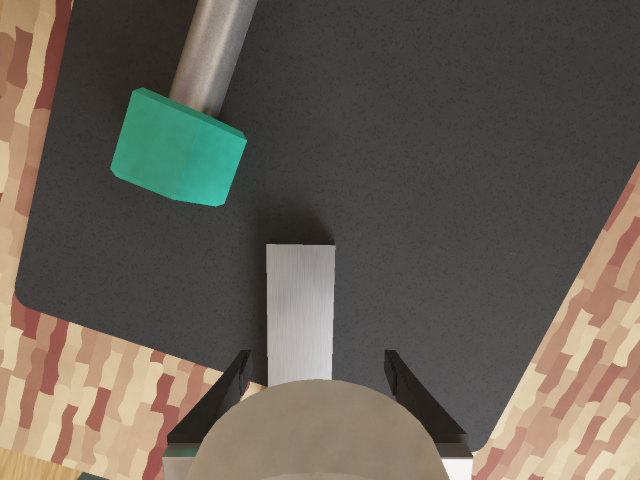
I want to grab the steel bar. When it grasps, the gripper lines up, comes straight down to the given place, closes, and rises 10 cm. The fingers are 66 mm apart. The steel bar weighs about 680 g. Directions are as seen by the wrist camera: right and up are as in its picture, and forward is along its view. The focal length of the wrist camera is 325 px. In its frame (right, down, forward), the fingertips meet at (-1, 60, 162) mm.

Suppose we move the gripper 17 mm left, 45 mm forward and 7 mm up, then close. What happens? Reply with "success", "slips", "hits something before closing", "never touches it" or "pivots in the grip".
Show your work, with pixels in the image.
Open fingertips: (240, 322) and (343, 322)
Their height above the table: 4 mm
Way in: clear.
The fingers overlap it by 14 mm from their tips.
Width at the pads: 38 mm
Once gripped, the pads press on it head-on.
Weight: about 680 g
Center of mass: (300, 335), 7 mm horizontally from the middle of where it's gripped
The pads can hold that.
Answer: success

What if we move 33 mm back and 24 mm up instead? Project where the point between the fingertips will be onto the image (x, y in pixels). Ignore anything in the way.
(317, 328)

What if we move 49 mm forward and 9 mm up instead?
(318, 317)

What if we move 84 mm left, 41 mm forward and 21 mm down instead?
(183, 369)

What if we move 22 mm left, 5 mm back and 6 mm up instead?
(273, 350)

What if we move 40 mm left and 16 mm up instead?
(238, 327)

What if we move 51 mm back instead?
(317, 414)
